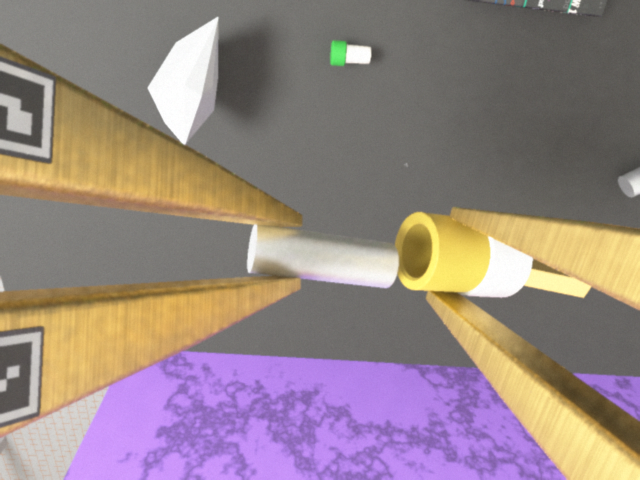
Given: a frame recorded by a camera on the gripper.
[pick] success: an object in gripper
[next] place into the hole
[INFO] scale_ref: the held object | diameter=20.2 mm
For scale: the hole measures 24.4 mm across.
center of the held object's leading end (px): x=387, y=265
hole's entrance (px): x=414, y=250
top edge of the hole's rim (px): x=416, y=223
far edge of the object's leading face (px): x=378, y=264
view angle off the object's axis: 64°
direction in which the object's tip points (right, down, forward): [0.95, 0.13, 0.29]
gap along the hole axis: 9.8 mm
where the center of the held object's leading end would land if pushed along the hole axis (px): x=406, y=266

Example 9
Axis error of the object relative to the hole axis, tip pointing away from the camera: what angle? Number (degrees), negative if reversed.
-4

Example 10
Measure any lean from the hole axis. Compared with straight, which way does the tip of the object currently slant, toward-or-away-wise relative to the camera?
Toward the camera

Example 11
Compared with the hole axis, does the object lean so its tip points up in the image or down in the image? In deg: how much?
down, 3°

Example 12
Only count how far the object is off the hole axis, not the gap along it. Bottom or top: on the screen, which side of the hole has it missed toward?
bottom

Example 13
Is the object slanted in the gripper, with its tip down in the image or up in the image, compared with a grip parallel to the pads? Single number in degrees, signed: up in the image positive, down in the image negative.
-6

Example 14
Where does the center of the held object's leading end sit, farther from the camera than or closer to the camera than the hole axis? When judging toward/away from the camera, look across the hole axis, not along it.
farther

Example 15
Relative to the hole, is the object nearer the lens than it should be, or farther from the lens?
Farther
